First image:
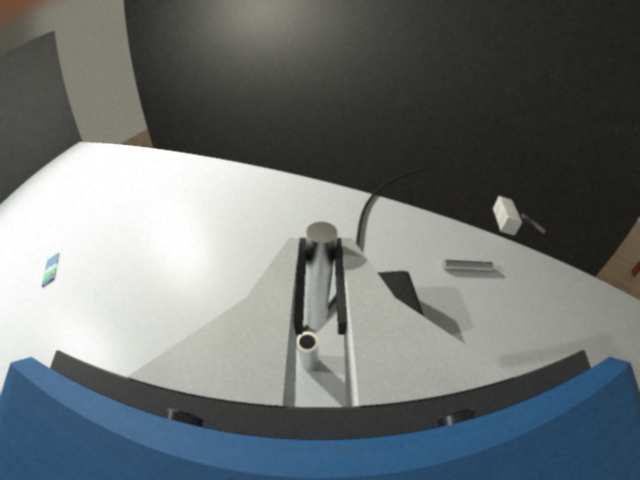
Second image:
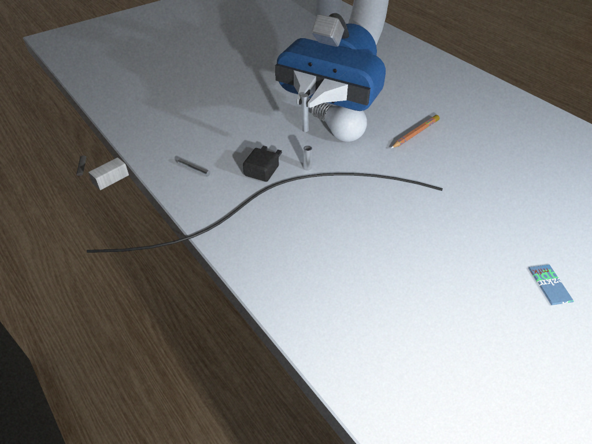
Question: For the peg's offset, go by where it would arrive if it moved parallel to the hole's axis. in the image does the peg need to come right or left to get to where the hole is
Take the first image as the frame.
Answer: left

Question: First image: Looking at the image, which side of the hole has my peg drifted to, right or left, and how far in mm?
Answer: Right, 4.6 mm

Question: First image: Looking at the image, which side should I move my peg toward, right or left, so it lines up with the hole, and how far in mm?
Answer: Left, 4.6 mm

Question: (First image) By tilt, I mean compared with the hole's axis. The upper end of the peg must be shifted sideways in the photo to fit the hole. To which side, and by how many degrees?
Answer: Left, 2°

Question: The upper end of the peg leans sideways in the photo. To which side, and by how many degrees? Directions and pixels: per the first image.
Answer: Right, 2°

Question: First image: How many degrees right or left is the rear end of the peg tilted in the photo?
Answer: 2° right.

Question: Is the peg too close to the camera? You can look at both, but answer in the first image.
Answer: Yes.

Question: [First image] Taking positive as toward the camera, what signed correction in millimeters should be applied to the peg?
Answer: -1.8 mm

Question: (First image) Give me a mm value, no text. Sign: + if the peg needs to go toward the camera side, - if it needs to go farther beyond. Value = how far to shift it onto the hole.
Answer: -1.8
